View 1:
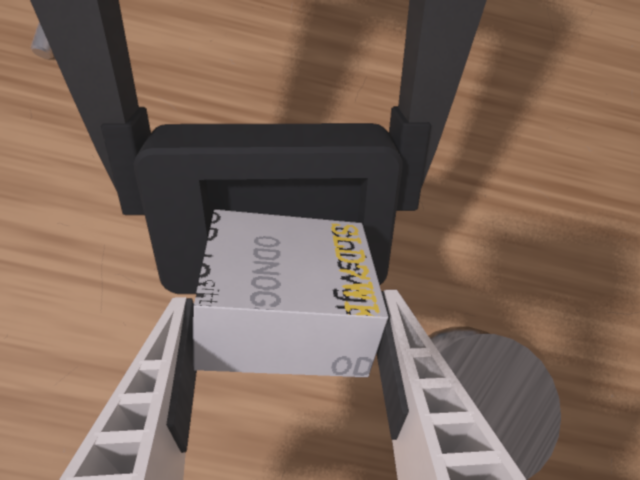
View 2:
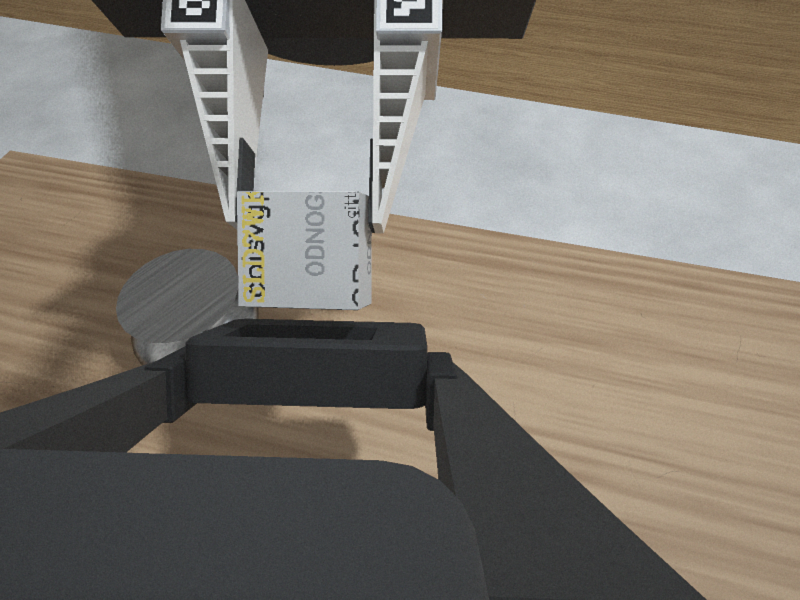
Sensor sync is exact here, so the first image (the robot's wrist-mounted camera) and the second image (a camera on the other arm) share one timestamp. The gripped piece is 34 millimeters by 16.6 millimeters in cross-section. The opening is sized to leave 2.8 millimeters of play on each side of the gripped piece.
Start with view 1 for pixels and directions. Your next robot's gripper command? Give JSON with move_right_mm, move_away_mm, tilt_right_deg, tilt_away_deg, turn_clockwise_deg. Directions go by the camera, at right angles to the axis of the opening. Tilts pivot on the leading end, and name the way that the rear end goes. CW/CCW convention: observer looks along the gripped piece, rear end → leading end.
{"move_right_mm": 0.0, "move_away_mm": -3.0, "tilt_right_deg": -1, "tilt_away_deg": 0, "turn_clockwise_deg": -8}

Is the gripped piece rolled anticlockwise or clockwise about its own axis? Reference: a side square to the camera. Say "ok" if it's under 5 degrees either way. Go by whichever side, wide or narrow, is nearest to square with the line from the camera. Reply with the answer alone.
Clockwise

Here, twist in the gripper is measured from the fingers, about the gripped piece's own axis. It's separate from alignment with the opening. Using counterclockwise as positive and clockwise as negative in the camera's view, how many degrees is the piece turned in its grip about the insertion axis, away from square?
-7.7°

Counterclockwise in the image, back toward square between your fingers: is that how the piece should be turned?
Yes
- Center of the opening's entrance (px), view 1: (285, 218)
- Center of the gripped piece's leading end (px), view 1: (285, 245)
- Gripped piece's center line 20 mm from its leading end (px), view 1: (287, 302)
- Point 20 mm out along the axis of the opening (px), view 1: (286, 268)
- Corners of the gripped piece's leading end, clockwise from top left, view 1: (214, 209), (361, 222), (348, 277), (212, 267)
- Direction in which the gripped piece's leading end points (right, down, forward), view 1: [-0.08, -0.57, 0.82]
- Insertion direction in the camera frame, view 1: [-0.07, -0.57, 0.82]
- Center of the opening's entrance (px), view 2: (305, 331)
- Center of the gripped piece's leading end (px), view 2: (307, 305)
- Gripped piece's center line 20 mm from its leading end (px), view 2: (307, 235)
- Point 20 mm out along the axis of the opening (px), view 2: (305, 261)
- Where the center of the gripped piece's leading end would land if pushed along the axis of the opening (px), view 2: (307, 330)
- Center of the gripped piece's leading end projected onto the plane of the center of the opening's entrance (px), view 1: (285, 229)
